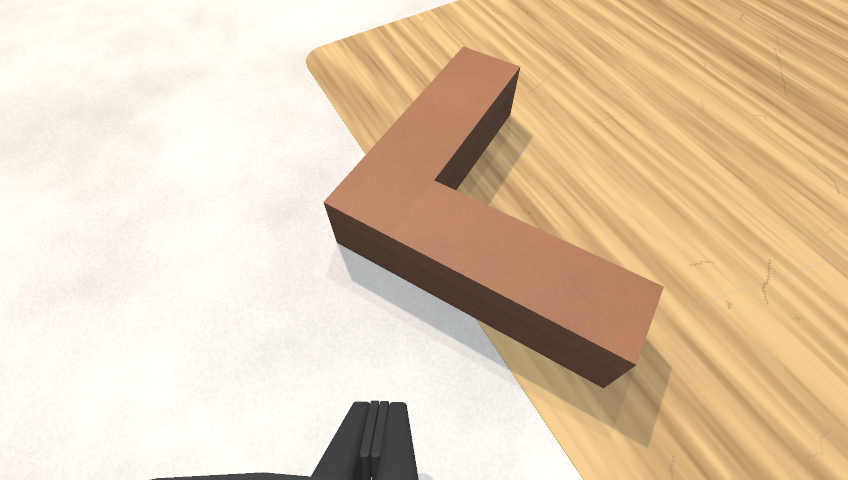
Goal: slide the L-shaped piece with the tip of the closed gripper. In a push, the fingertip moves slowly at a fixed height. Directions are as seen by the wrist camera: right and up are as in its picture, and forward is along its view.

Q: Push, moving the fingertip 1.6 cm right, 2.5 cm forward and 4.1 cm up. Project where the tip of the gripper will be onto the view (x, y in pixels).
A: (450, 221)

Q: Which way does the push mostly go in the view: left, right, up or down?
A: up

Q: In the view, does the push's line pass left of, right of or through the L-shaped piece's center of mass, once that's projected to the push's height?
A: Through it

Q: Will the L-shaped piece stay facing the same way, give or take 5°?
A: Yes

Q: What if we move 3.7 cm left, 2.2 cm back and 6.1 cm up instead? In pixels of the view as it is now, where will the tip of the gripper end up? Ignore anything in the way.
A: (131, 82)

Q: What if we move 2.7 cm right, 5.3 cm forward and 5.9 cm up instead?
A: (476, 169)
